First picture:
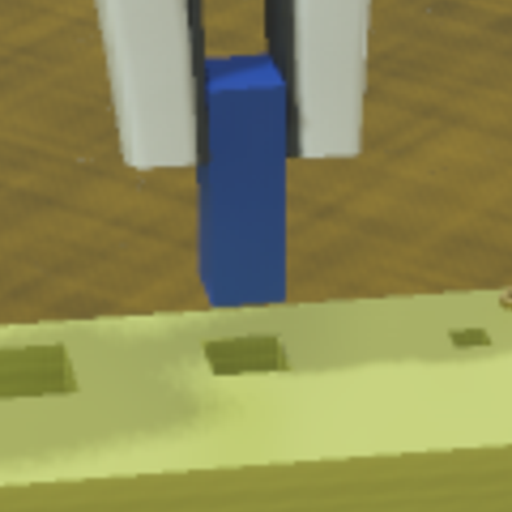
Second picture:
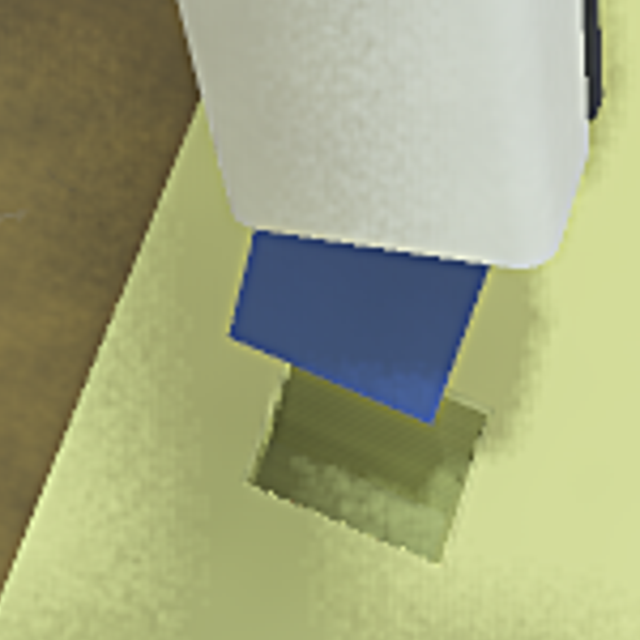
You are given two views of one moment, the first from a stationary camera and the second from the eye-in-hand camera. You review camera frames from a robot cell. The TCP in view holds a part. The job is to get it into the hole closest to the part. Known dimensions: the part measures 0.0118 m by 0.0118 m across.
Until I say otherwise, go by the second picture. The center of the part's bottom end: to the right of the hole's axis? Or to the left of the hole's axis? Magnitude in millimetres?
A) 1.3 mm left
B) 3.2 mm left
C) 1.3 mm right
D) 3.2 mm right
B
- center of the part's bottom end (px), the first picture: (242,291)
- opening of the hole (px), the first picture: (246,354)
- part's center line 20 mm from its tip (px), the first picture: (241,173)
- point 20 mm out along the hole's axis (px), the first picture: (247,238)
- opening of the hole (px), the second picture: (371,444)
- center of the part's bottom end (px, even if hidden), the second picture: (355,311)
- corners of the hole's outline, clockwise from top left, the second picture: (302,328), (488,410), (441,560), (247,478)
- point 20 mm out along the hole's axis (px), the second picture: (458,197)
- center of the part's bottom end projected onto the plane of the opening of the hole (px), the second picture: (320,422)
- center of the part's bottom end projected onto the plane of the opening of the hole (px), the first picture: (242,345)
